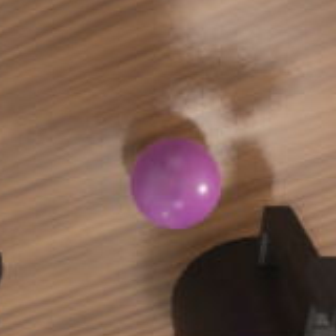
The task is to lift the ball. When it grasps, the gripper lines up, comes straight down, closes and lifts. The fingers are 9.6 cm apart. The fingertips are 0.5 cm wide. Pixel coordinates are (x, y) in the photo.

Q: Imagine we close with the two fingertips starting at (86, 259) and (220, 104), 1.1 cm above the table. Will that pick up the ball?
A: Yes
